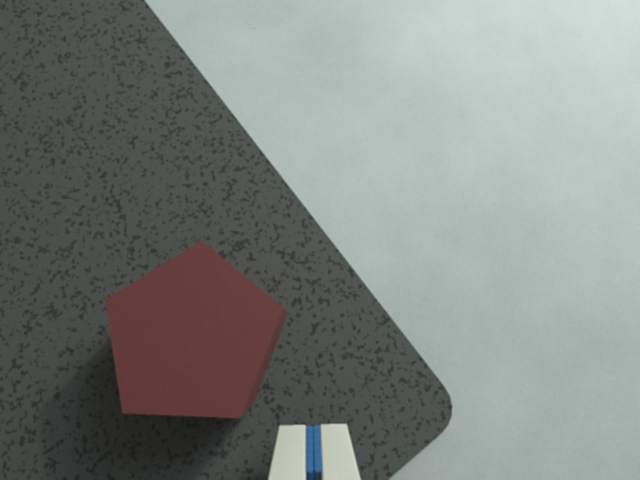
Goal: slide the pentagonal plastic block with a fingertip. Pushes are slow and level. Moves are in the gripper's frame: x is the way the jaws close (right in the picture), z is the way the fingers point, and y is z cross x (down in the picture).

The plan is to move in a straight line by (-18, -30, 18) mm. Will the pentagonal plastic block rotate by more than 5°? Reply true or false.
true

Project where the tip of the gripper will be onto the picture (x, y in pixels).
(258, 333)

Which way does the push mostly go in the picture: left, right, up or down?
up

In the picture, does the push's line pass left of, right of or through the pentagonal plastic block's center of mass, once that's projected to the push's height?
Right of it
